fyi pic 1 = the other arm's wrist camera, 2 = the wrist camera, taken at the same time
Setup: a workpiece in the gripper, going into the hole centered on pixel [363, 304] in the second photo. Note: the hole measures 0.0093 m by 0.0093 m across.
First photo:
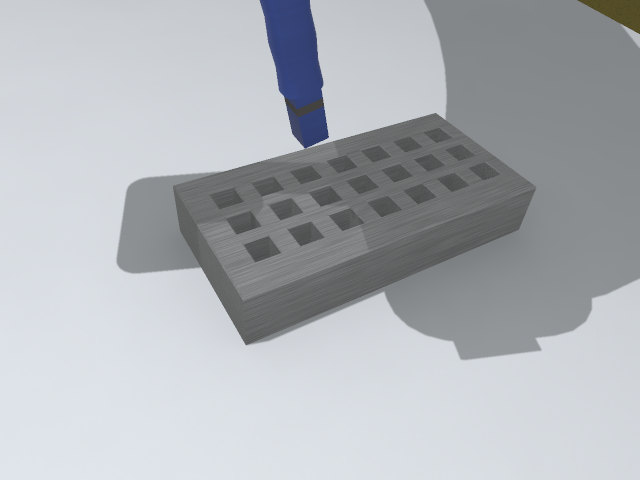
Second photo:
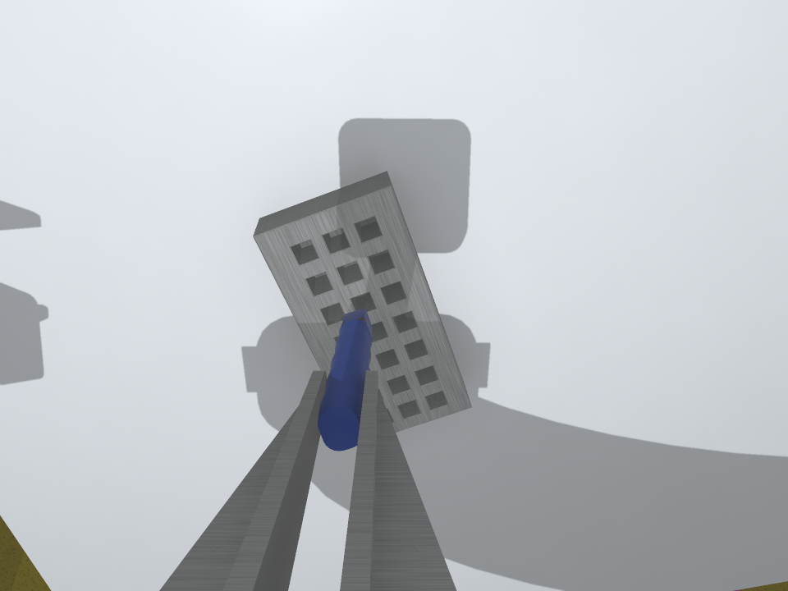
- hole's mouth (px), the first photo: [325, 194]
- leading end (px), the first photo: [310, 136]
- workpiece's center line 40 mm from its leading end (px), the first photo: [289, 22]
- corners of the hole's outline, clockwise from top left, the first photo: [308, 191], [329, 184], [342, 198], [321, 205]
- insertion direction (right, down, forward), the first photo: [-0.06, 0.73, 0.68]
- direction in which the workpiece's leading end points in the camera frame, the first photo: [0.13, 0.64, 0.76]
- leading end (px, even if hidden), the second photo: [358, 320]
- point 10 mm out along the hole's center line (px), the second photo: [364, 315]
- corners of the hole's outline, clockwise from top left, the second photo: [350, 299], [369, 292], [376, 309], [357, 315]
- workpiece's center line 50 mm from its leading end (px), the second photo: [350, 368]
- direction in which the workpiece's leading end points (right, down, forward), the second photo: [0.00, -0.26, 0.97]
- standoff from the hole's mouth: 27.6 mm
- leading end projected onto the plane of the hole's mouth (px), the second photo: [356, 290]
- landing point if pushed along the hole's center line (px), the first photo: [307, 201]
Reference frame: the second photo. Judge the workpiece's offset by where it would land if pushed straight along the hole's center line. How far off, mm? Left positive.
2.6 mm
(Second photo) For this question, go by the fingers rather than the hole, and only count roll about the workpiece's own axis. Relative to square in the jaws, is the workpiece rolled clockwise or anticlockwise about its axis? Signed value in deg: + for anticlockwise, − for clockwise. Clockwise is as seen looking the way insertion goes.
17.7
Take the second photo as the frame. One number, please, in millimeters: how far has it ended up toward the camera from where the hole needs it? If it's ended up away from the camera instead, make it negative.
+7.6 mm
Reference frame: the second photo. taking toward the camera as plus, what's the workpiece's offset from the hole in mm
+7.6 mm
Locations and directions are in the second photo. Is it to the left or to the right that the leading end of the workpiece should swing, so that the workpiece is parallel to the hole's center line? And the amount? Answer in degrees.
left, 4.0 degrees
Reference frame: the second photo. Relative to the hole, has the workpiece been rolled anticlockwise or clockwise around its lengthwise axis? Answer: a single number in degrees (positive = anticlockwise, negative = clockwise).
-2.2
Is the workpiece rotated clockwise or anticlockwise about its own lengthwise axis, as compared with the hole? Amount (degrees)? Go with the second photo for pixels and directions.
clockwise, 2.2 degrees
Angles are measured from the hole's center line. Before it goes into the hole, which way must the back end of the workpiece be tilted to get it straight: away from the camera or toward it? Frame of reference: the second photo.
The back end must be tilted 12.2° away from the camera.
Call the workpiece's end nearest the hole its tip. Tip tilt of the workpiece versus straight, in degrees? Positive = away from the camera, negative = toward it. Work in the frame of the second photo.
+12.2°
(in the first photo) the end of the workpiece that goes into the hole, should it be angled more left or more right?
left
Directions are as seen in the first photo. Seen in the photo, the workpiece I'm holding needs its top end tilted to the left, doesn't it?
No
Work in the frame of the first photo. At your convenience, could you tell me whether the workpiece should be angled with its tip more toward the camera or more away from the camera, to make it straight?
Toward
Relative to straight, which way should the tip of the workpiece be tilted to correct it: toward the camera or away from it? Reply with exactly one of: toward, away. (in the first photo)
toward
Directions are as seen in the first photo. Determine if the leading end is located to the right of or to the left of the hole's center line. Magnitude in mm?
left, 6.6 mm
